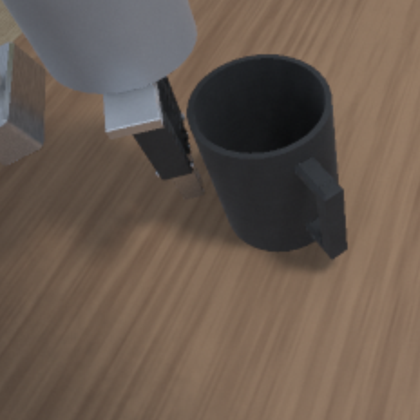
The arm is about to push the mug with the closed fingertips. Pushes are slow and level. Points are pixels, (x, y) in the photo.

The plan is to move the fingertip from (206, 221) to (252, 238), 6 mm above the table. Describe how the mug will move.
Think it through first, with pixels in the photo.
In the photo, it goes mostly right.
The center of mass is at (280, 171). Projected to the push's height, it's at (287, 203).
The push's line passes below the center of mass.
Pushing right, below the center of mass, turns it counterclockwise.
Answer: It slides, and turns counterclockwise by about 15° (seen from above).
